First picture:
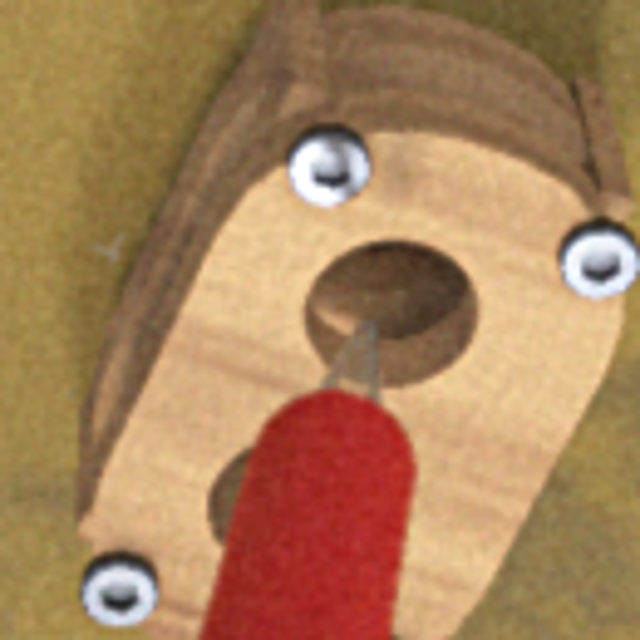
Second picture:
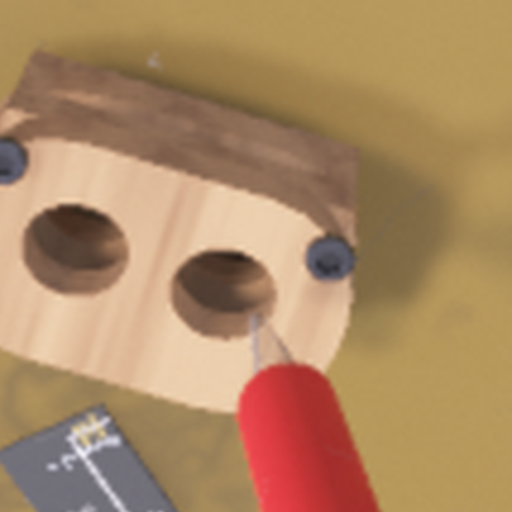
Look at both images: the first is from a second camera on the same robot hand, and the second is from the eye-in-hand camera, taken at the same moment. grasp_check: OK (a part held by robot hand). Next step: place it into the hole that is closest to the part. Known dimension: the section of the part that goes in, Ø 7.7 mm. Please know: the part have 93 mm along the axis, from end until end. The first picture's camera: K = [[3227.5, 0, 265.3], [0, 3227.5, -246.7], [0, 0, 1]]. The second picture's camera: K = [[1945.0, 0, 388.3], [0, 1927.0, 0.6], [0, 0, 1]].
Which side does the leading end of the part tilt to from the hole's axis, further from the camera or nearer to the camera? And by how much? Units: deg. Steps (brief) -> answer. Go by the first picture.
If it were straight, the part would be seen about 34° from end-on
It's seen about 21° from end-on
Its tail end leans 34 - 21 = 13° nearer to the camera, so its leading end points further from the camera
=> 13° further
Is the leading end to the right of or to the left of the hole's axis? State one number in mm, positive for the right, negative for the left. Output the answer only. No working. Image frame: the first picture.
-2.2
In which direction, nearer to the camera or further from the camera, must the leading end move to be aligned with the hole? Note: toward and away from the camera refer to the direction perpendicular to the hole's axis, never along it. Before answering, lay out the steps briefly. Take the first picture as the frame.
The first picture: leading end at (365, 328), hole at (391, 314)
The second picture: leading end at (257, 317), hole at (223, 294)
Let g be the gap along the axis, d the offset away from the first picture's camera, and s the offset to the right in the first picture
s ≈ -2.2 mm
In the first picture it looks 0.8 mm out along the axis: 0.56 g + 0.83 d + 0.01 s = 0.8
In the second picture it looks 5.0 mm across the axis (right is positive): -0.93 d + 0.37 s = 5.0
Solving: g = 10.7 mm, d = -6.3 mm
=> Further
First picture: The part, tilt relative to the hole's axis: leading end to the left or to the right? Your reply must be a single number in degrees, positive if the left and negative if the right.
-7
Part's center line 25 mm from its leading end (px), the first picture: (337, 455)
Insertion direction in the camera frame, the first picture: [-0.03, -0.40, 0.91]
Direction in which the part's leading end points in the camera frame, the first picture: [0.11, -0.19, 0.98]
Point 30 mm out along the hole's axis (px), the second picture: (198, 425)
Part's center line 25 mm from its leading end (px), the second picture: (284, 400)
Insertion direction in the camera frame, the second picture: [0.02, -0.39, 0.92]
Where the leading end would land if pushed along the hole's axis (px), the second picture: (264, 274)
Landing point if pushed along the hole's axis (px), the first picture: (357, 253)
